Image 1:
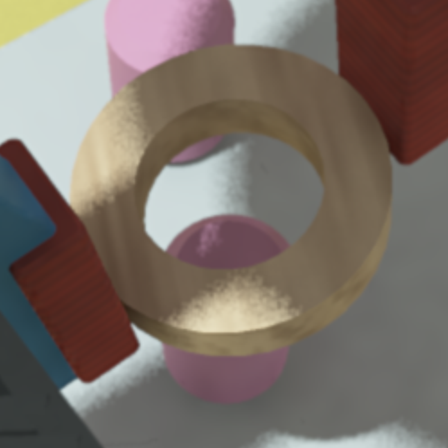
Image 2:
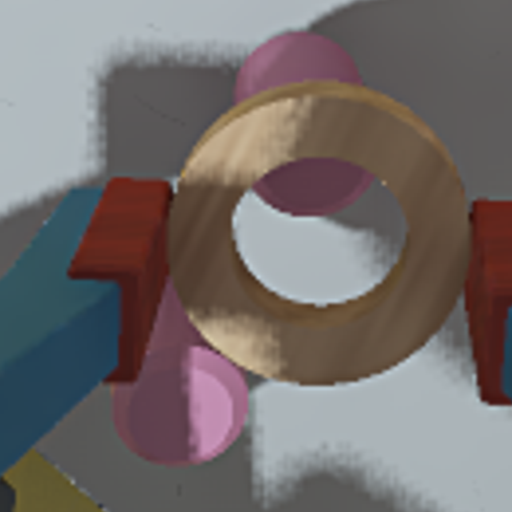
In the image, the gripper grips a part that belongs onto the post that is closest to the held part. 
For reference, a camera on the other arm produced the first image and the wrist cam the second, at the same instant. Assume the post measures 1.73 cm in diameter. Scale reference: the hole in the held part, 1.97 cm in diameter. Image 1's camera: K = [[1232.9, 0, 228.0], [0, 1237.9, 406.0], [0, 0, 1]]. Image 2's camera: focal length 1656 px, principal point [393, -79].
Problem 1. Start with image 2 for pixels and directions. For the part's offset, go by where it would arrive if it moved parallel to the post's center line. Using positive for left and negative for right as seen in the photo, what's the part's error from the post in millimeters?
+0.8 mm
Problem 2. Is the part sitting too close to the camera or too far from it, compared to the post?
Too far
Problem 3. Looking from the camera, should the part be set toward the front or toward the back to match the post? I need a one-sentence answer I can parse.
It should be set toward the front.
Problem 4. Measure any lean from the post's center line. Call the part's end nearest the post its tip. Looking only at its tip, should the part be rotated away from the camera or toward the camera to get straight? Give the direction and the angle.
Toward the camera, 6.0°
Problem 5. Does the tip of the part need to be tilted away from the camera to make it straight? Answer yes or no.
no
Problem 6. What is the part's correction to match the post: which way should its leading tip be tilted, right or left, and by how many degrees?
Left, 5.5 degrees
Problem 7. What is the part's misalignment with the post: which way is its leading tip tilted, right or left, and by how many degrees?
Right, 5.5 degrees
